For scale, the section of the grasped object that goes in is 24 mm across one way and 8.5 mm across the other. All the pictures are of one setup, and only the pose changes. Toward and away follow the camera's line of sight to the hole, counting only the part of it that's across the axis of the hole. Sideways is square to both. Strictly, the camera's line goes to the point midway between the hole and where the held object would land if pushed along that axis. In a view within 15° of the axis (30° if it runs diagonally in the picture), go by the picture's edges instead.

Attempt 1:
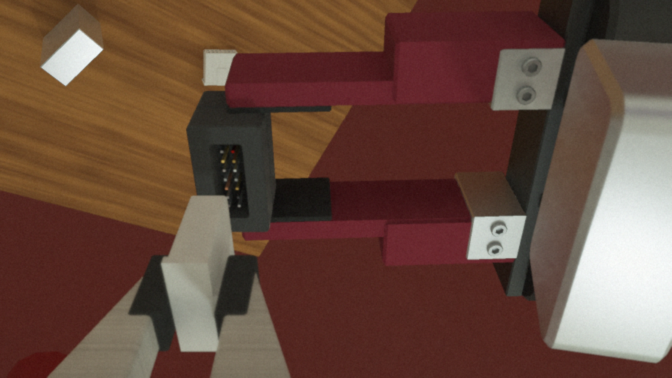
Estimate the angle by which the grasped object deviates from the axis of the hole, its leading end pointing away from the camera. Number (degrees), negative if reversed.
0

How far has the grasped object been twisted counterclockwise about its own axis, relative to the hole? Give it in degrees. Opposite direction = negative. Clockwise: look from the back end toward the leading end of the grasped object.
0

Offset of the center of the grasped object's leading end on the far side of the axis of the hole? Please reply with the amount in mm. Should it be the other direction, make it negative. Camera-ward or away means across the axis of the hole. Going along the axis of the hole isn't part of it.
0

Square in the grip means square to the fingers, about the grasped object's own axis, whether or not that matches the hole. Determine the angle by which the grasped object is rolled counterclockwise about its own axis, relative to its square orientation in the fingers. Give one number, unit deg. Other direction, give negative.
0

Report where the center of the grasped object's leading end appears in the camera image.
(214, 235)

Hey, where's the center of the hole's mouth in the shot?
(229, 182)

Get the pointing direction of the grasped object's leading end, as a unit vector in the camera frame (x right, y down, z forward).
[0.00, -0.56, 0.83]

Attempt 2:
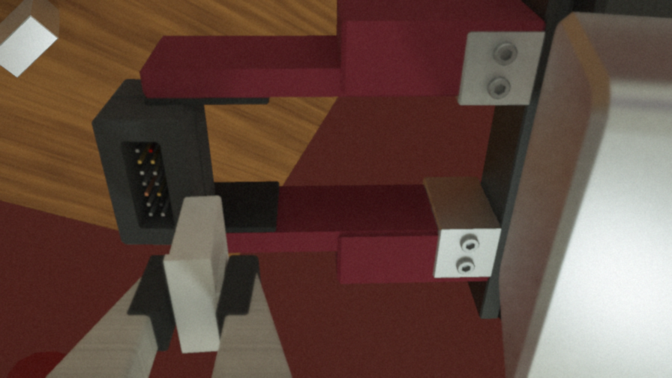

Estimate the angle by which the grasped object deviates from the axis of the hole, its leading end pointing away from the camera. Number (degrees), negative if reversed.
4

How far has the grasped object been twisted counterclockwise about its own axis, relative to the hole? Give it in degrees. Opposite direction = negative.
1

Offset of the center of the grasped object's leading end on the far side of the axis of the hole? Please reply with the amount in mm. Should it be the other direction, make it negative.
6

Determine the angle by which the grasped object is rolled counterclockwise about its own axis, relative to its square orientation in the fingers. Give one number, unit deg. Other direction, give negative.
0

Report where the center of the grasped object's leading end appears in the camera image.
(208, 237)

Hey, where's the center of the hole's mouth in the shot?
(148, 187)

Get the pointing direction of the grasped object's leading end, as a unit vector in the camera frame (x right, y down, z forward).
[-0.08, -0.52, 0.85]

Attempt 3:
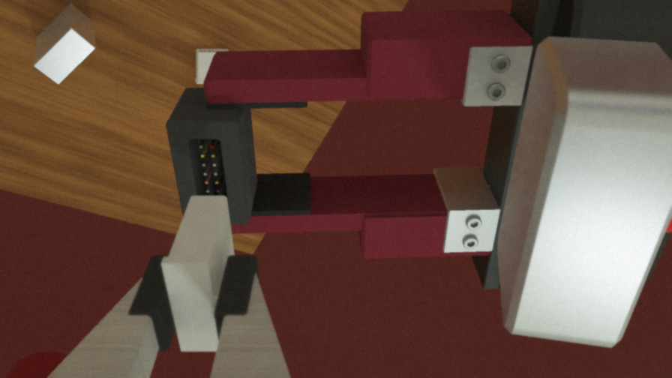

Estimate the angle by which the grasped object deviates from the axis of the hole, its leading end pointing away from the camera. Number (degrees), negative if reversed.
0

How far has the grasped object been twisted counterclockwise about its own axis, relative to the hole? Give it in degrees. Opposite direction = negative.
0

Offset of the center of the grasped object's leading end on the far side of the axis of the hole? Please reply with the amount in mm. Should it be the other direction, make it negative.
-3

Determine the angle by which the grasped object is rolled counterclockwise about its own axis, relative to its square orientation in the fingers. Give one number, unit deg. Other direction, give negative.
0

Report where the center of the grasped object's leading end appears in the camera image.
(214, 235)

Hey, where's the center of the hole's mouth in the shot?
(209, 176)

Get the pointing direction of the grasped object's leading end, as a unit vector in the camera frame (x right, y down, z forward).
[0.00, -0.56, 0.83]

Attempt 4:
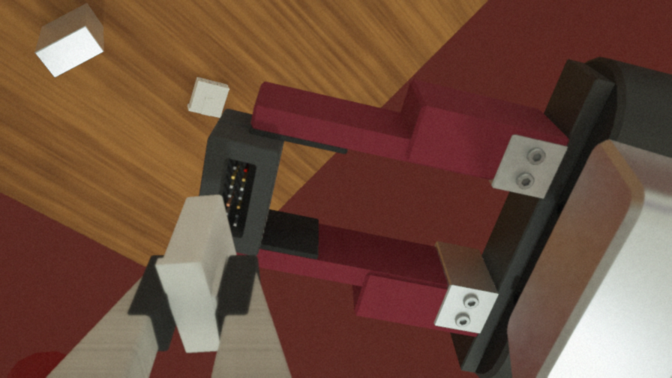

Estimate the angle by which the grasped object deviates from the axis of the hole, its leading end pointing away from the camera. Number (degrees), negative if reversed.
-6

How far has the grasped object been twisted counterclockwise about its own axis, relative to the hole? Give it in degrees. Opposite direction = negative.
19

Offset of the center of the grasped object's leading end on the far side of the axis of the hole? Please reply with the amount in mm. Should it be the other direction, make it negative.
-2

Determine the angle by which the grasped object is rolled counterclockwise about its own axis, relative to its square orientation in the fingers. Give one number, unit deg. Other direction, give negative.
5

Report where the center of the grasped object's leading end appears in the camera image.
(214, 235)

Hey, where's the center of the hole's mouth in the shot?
(233, 199)

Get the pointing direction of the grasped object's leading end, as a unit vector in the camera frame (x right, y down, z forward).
[0.00, -0.56, 0.83]

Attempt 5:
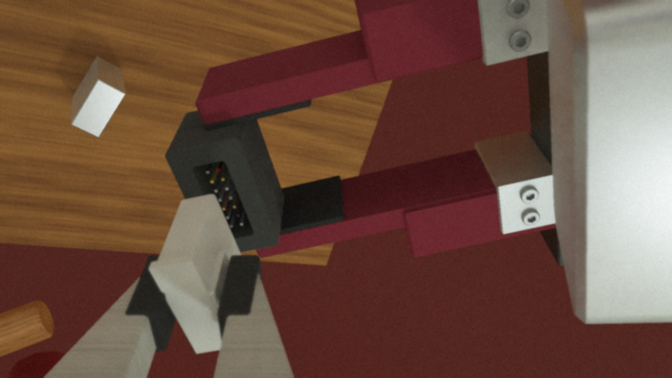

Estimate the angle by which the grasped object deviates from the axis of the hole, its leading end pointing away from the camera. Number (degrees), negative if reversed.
0

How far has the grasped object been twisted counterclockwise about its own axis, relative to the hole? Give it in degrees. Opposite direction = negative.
0

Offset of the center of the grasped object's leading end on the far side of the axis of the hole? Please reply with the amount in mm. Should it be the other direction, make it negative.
0

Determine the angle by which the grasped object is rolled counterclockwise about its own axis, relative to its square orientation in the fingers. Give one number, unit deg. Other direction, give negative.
14

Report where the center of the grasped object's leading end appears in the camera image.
(215, 235)

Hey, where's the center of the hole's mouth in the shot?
(224, 202)

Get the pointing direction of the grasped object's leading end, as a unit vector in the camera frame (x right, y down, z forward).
[0.00, -0.56, 0.83]
